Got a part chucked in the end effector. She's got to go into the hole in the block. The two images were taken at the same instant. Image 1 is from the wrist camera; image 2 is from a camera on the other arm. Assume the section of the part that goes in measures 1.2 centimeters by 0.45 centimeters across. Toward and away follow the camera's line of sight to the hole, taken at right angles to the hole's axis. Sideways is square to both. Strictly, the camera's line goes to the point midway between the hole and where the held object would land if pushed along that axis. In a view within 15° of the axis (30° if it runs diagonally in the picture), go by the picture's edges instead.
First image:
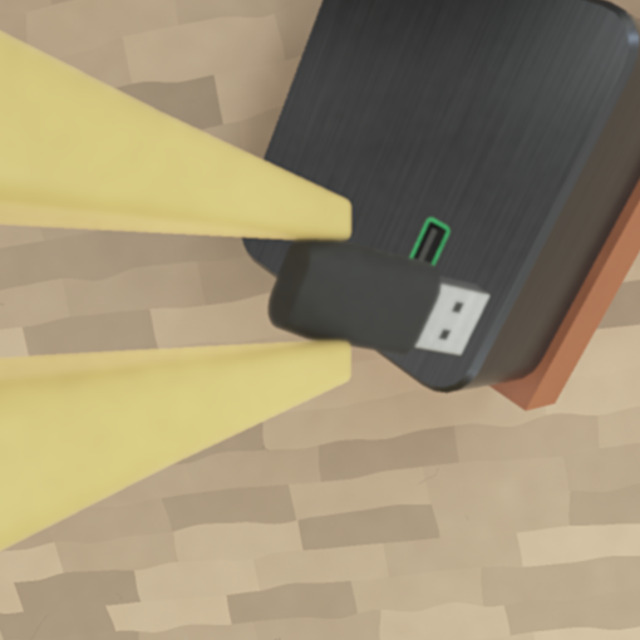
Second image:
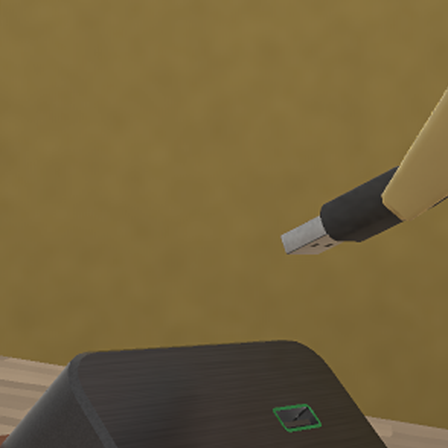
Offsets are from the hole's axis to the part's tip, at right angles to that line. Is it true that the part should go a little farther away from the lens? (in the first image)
Yes
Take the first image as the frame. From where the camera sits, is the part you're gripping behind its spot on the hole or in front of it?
In front
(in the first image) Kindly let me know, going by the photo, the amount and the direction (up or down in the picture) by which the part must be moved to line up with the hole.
Up, 13 mm
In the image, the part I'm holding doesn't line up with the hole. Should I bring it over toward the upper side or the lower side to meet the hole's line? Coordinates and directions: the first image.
upper
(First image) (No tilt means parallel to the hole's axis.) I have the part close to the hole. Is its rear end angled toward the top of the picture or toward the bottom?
Top
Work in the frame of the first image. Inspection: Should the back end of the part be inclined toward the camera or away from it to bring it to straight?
The back end should be inclined 18° toward the camera.
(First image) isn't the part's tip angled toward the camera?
yes
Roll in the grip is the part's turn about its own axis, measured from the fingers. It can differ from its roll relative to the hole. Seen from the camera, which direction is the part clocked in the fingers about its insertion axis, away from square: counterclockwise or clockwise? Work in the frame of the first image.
clockwise
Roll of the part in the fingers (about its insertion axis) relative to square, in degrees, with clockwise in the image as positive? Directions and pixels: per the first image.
26°
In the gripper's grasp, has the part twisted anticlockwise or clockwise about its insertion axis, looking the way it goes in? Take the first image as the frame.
Clockwise
